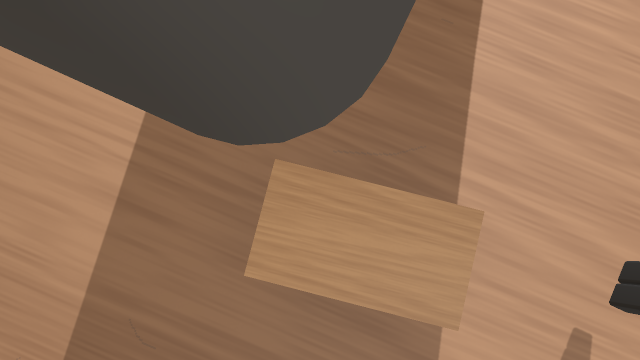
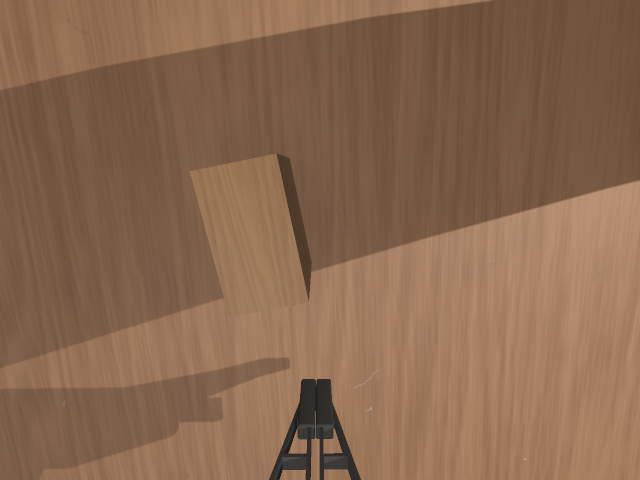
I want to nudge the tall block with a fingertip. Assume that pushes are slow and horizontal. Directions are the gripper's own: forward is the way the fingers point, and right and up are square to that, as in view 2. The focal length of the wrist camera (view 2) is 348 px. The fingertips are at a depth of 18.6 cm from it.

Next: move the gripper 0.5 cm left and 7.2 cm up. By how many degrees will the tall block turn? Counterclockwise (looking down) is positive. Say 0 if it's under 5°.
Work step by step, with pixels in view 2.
The push goes from [316, 384] to [305, 254].
In view 2, it goes mostly up.
The center of mass is at [263, 226].
The push's line passes right of the center of mass.
Pushing up, right of the center of mass, turns it counterclockwise.
Answer: 10

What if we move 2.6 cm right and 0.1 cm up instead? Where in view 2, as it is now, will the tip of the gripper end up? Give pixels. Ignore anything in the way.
[365, 382]

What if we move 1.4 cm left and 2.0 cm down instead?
[291, 418]
